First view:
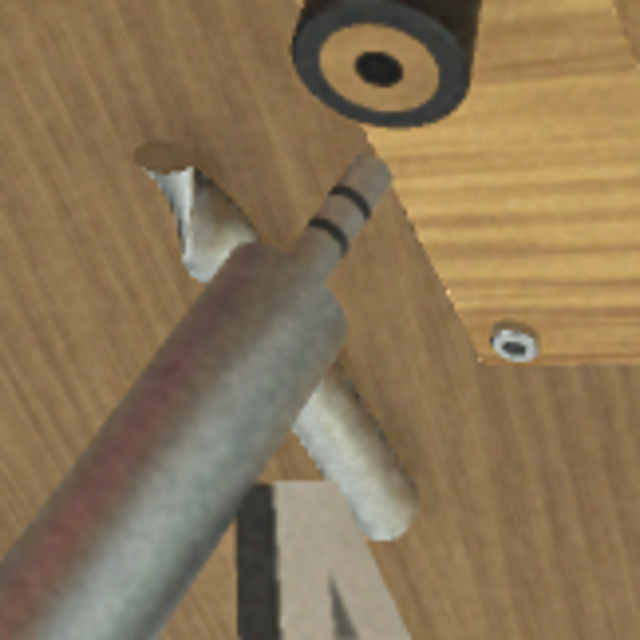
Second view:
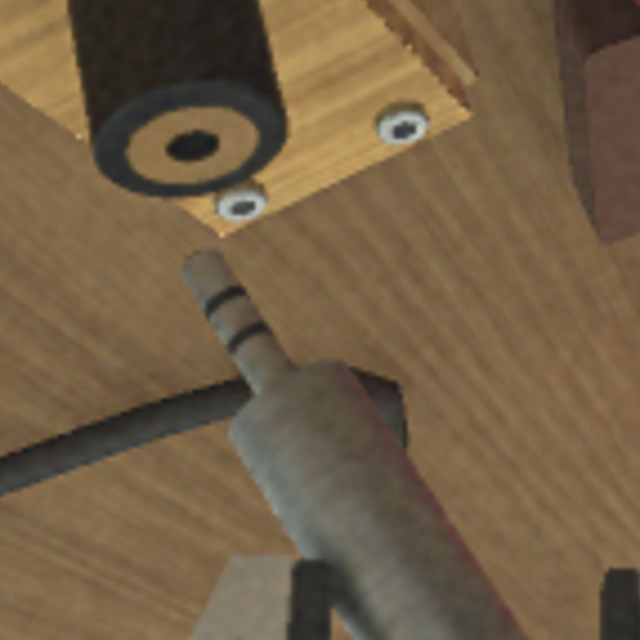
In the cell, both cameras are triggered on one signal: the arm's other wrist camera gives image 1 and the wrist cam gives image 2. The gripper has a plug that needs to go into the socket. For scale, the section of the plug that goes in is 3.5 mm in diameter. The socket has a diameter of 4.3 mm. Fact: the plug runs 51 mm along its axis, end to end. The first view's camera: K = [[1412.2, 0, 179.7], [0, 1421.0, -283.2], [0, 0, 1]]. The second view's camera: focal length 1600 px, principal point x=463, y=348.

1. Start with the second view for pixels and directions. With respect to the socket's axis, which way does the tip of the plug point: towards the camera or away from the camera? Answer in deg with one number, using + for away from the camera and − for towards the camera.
0

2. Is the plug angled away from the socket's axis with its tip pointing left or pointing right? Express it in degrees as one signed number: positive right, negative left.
-18

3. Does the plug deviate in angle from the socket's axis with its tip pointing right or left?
Left
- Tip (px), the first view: x=376, y=166
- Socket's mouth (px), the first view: x=378, y=68
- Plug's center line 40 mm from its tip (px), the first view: x=63, y=622
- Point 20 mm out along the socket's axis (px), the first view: x=335, y=270
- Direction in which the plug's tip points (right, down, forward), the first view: [0.56, -0.45, 0.69]
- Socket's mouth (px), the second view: x=193, y=146
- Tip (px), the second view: x=197, y=259
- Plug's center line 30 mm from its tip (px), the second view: x=405, y=584
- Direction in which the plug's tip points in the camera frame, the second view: [-0.54, -0.77, 0.36]
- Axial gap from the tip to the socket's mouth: 10.1 mm
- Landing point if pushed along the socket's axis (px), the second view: x=175, y=150
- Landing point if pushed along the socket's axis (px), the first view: x=395, y=71

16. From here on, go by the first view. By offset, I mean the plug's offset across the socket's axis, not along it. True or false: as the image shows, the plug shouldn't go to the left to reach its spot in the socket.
False
